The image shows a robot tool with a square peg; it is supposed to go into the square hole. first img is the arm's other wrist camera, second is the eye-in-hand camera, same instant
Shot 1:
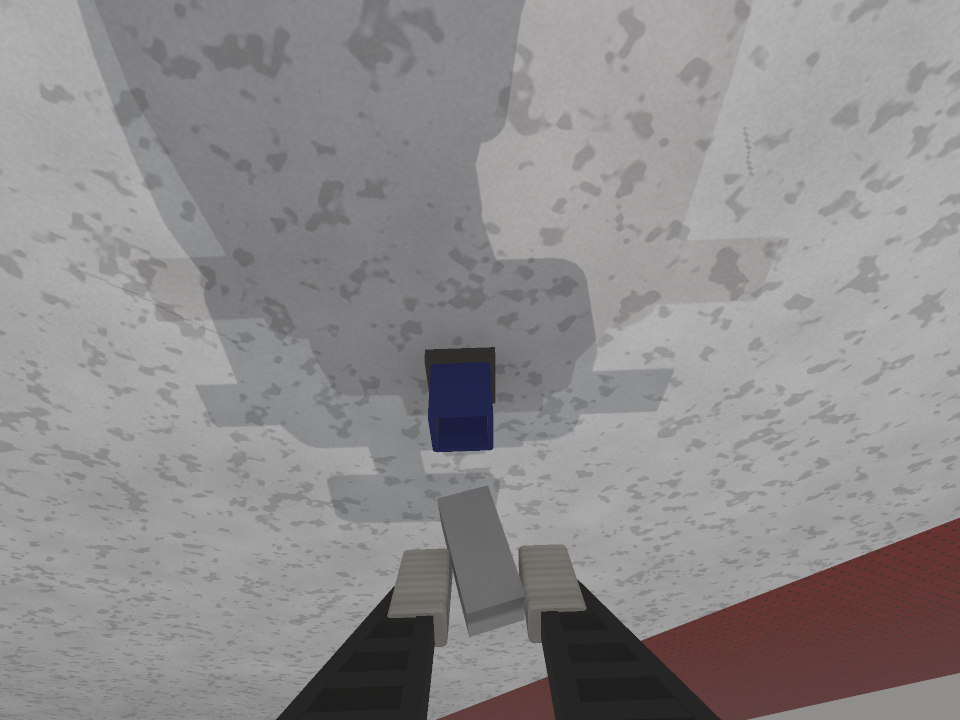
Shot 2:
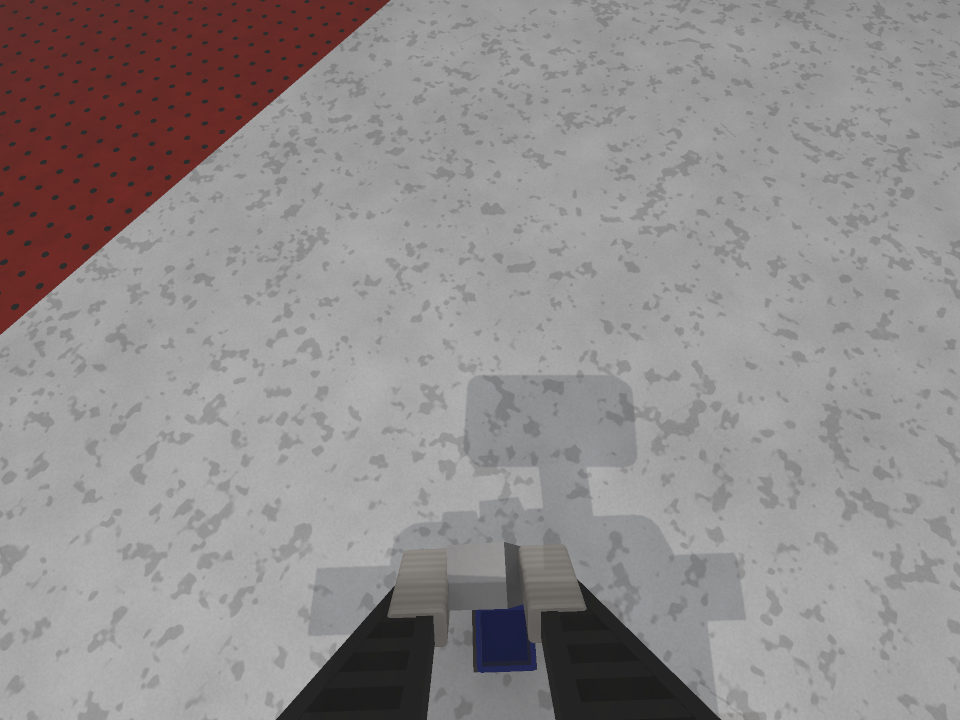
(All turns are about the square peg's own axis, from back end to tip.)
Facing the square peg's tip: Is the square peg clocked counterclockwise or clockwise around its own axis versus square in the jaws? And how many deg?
0 degrees
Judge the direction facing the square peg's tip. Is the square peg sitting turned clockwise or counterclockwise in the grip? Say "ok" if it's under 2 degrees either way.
ok
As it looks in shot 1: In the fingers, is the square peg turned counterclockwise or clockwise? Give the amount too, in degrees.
0 degrees
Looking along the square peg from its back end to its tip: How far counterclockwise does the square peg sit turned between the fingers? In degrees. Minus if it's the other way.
0
